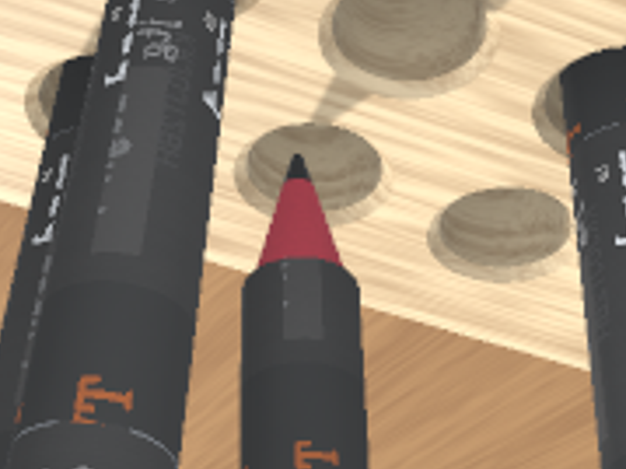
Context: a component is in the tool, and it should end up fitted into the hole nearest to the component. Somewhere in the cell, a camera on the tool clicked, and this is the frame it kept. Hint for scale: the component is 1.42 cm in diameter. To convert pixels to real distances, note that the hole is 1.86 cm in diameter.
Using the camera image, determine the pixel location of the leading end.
(297, 157)
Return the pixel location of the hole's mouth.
(313, 177)
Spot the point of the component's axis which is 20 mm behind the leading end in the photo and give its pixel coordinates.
(300, 283)
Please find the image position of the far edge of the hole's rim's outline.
(310, 220)
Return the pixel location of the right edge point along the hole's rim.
(382, 182)
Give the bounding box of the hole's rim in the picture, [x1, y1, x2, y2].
[245, 131, 382, 220]
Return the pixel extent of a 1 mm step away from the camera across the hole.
4.8
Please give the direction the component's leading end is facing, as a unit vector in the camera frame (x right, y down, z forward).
[0.01, -0.75, 0.66]
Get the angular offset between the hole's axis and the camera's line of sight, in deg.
50
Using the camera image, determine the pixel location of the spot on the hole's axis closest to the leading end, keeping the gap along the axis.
(312, 191)
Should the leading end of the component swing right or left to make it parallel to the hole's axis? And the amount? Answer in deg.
4° right
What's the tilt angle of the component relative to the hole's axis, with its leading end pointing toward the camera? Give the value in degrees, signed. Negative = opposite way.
0
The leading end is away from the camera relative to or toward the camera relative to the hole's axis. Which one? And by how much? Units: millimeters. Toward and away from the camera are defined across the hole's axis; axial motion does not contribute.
6.7 mm toward
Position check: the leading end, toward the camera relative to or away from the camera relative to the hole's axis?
toward
